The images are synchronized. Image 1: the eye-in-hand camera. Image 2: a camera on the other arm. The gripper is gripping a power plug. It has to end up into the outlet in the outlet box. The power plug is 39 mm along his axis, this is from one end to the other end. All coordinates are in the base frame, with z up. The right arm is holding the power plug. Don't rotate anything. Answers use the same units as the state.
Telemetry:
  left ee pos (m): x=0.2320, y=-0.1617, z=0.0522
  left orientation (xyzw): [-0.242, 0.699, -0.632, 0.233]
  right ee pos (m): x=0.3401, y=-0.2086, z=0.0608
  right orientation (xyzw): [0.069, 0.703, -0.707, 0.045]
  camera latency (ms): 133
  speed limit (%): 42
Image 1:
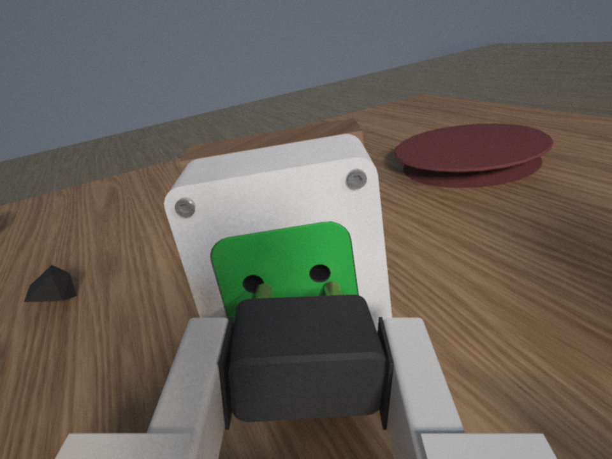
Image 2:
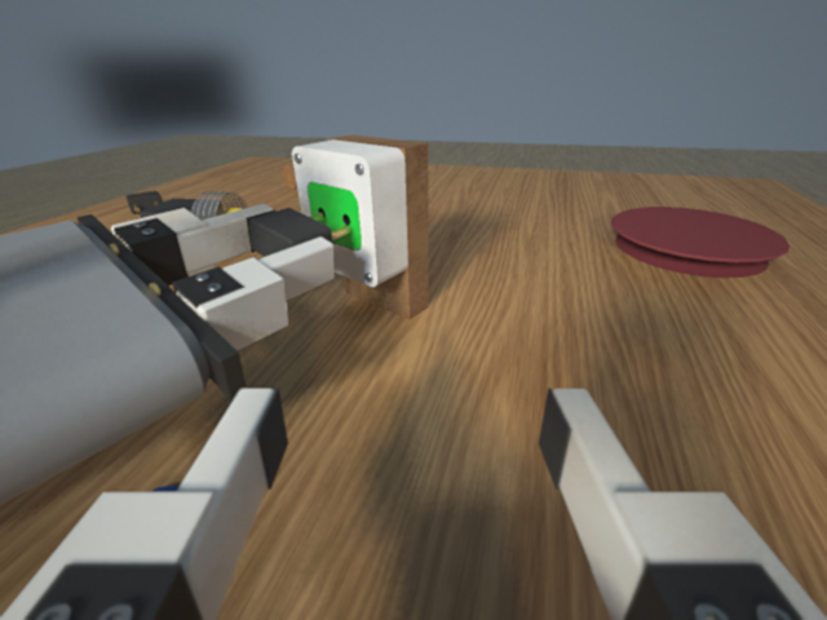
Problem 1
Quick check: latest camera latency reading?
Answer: 133 ms

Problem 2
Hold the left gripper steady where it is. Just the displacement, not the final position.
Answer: x=0.0000, y=0.0000, z=0.0000
